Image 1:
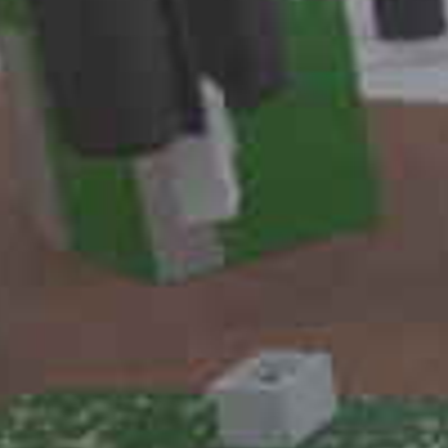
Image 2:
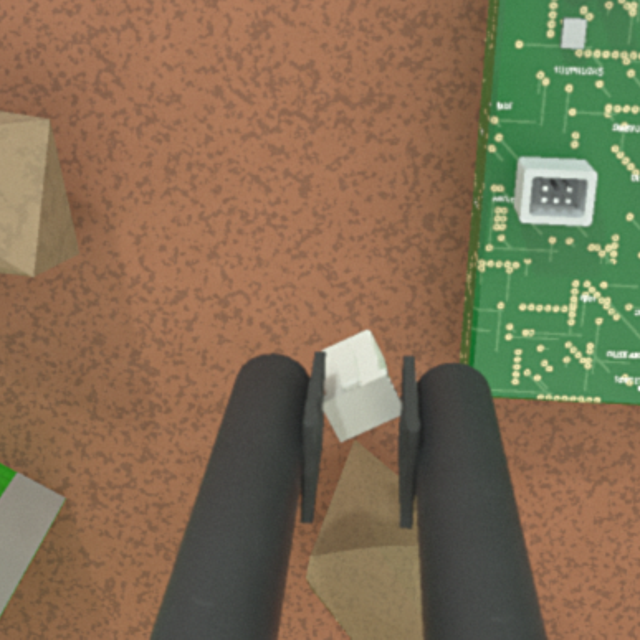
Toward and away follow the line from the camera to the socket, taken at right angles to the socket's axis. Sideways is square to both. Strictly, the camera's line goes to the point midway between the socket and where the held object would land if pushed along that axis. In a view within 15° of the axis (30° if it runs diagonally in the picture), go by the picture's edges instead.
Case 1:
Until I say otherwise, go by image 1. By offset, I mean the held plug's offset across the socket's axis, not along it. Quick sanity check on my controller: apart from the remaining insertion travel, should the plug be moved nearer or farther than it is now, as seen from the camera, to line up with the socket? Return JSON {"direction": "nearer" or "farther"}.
{"direction": "nearer"}
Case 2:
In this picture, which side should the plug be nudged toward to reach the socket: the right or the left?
It should be nudged toward the right.
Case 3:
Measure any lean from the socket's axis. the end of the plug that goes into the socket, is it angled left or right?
right
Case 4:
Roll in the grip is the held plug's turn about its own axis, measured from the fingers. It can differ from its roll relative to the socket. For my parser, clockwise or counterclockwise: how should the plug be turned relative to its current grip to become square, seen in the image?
clockwise
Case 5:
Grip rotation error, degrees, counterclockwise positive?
+27°
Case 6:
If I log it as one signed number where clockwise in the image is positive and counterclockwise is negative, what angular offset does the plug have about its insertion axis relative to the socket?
-27°
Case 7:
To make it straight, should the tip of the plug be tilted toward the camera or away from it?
The tip should be tilted 6° toward the camera.
